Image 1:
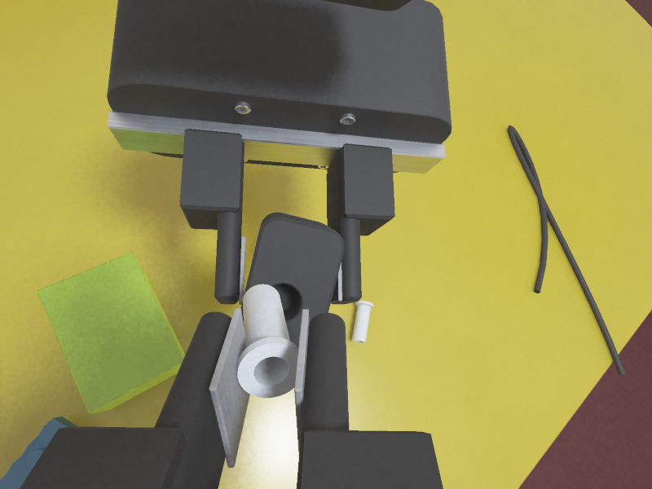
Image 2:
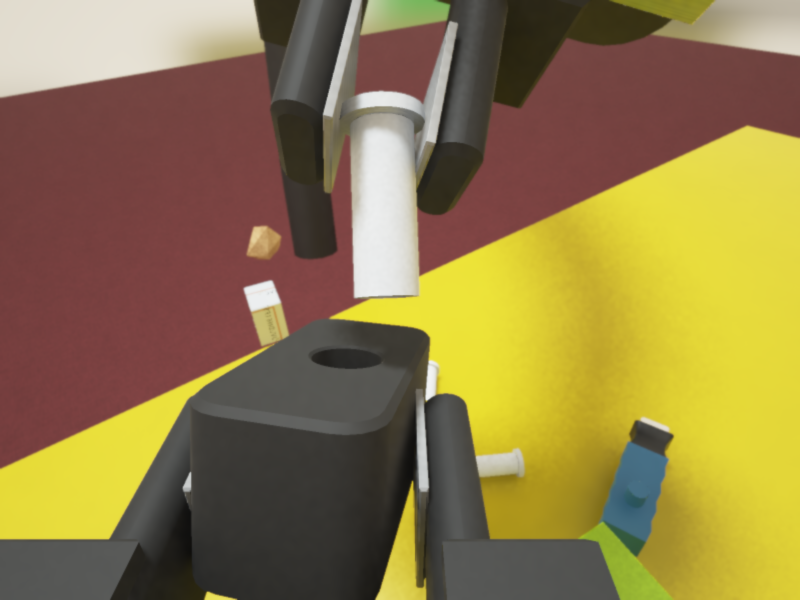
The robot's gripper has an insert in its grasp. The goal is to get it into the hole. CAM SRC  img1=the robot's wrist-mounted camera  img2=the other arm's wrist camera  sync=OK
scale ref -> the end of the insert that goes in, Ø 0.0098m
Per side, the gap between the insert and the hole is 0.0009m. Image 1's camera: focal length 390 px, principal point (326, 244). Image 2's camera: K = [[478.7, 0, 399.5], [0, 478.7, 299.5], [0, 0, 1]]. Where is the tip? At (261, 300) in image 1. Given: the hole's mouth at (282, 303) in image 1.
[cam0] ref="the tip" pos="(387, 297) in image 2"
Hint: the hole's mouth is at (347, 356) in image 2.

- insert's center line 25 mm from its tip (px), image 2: (382, 133)
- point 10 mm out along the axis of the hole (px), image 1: (283, 313)
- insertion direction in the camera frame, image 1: [-0.14, -0.14, 0.98]
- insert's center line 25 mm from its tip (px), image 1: (270, 360)
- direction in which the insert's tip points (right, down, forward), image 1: [-0.22, -0.36, 0.91]
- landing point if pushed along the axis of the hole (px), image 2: (382, 365)
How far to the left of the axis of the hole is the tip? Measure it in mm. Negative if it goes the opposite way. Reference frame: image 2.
-5.7
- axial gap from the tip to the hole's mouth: 10.8 mm
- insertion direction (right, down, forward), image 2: [-0.07, 0.98, 0.19]
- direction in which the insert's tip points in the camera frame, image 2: [0.03, 1.00, -0.04]
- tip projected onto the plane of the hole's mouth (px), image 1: (262, 290)
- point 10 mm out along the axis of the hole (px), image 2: (350, 295)
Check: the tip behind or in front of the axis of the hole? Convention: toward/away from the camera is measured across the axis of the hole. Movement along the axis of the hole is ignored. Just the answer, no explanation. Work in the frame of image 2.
in front
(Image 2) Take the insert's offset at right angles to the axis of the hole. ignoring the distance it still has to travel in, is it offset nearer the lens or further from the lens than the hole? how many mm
nearer the lens, 4.0 mm
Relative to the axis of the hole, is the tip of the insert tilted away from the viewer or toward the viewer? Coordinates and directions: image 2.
toward
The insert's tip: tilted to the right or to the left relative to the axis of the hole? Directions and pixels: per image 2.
right
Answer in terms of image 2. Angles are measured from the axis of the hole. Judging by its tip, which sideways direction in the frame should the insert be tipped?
Left
